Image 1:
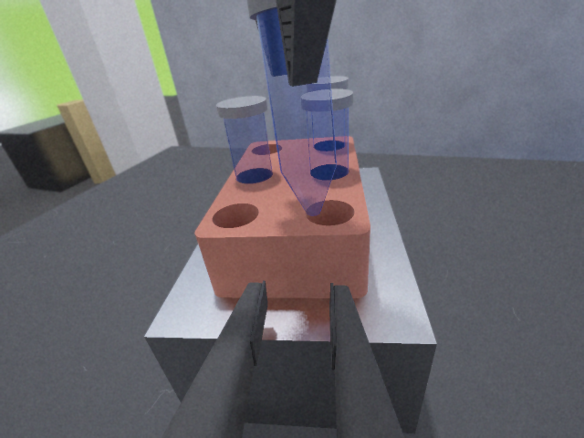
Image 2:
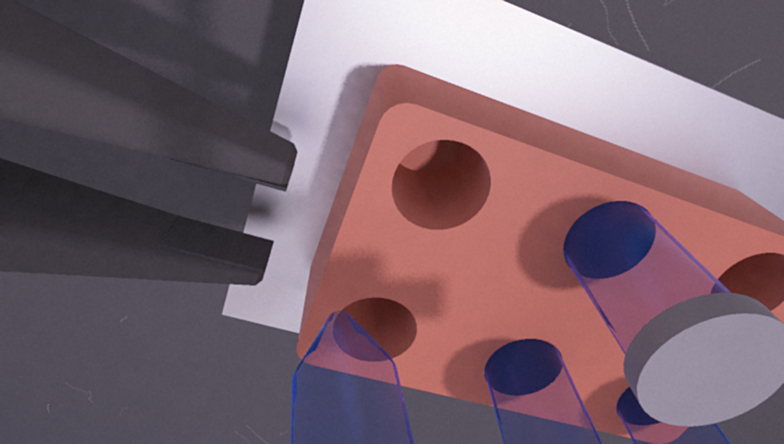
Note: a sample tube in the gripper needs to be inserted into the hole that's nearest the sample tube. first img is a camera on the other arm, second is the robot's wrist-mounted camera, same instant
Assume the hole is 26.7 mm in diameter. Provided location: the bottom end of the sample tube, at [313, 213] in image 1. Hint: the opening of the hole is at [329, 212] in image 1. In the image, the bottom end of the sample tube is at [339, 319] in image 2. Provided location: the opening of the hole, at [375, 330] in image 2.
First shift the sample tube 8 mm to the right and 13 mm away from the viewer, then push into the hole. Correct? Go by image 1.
No. Tilt the sample tube's rear end 2 degrees to the right and 6 degrees toward the viewer, pivoting on its tip. Then make that move, and guide it straight in.
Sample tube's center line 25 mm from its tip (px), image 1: [308, 164]
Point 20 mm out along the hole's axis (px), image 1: [328, 178]
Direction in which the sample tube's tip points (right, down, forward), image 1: [0.13, 0.89, 0.44]
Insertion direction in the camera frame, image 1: [0.10, 0.84, 0.53]
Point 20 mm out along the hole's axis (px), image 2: [376, 379]
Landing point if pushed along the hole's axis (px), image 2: [340, 301]
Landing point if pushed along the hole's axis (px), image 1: [314, 226]
